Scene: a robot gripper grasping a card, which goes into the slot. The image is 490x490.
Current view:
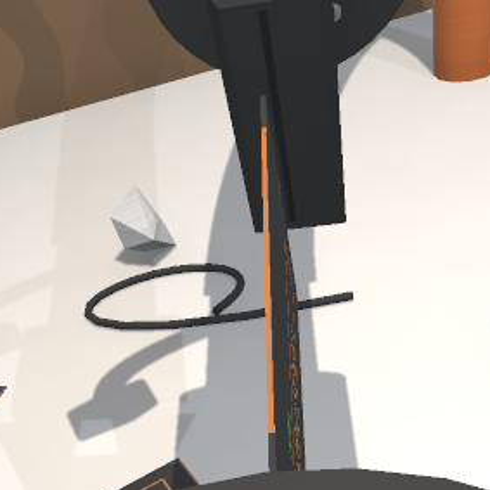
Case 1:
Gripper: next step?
It's lined up and straight, so guide it straight in.
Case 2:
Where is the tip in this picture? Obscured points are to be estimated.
(281, 209)
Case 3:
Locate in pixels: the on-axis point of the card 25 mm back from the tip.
(285, 310)
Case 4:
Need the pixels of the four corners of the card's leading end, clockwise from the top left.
(261, 102), (266, 101), (296, 289), (292, 289)
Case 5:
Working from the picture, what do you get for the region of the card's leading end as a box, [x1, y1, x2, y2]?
[261, 101, 296, 289]
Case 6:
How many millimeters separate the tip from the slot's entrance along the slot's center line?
22.6 mm
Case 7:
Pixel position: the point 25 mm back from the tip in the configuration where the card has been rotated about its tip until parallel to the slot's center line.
(285, 309)
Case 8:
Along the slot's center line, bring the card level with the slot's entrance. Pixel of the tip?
(279, 132)
